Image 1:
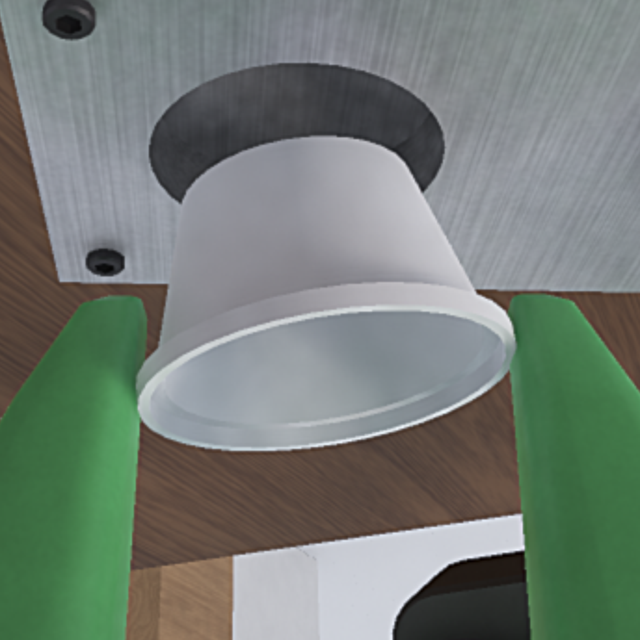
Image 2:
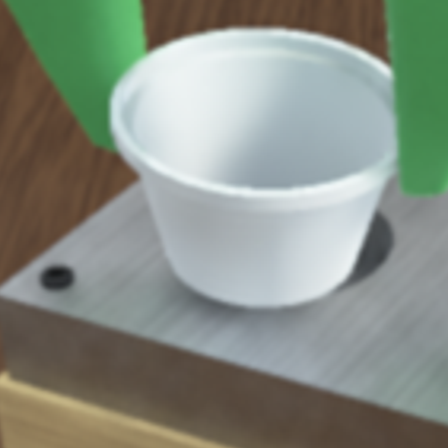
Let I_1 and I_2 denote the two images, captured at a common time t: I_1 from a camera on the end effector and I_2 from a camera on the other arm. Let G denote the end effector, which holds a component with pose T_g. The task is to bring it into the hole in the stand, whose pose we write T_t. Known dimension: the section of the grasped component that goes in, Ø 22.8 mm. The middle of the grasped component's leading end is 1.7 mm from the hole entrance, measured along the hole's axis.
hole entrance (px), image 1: (297,158)
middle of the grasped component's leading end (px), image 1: (296,201)
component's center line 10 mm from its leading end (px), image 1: (312,292)
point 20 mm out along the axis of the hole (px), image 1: (301,347)
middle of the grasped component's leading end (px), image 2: (261,247)
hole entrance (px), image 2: (280,242)
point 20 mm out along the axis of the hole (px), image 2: (269,92)
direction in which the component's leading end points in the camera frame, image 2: [-0.06, 0.73, 0.68]
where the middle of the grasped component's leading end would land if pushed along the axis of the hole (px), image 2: (262,260)
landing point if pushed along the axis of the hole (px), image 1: (296,186)
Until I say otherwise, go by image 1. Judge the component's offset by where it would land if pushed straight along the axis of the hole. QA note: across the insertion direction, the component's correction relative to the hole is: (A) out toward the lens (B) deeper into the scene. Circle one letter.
A
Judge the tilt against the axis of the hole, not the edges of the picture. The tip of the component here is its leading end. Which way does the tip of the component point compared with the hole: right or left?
Left
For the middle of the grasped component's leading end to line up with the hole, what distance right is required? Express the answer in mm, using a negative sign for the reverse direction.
0
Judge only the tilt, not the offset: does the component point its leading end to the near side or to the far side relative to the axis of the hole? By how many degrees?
3° to the near side
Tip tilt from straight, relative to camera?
3° toward the camera.
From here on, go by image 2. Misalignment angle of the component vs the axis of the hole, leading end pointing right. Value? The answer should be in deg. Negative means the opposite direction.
-5
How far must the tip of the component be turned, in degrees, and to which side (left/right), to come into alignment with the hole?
5 degrees, right
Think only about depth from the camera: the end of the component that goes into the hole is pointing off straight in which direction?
Away from the camera
